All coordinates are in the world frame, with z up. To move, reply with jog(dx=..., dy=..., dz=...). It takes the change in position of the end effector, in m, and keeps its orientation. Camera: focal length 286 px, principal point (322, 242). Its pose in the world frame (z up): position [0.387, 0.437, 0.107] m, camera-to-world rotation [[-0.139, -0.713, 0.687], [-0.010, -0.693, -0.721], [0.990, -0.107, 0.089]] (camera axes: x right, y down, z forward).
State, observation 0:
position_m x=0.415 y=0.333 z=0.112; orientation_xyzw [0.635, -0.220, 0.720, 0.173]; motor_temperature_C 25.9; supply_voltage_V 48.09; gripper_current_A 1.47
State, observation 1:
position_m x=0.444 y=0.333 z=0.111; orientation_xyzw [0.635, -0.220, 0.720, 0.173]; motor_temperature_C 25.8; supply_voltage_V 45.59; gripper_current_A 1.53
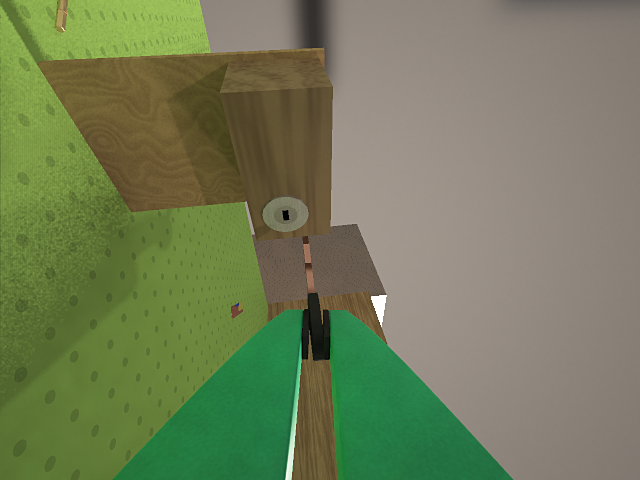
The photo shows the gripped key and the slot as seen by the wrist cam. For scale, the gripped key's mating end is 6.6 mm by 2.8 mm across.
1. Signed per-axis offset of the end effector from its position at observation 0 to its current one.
x=0.029 y=0.000 z=-0.001

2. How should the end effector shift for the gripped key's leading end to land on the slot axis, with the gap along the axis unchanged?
jog(dx=0.000, dy=-0.002, dz=-0.009)
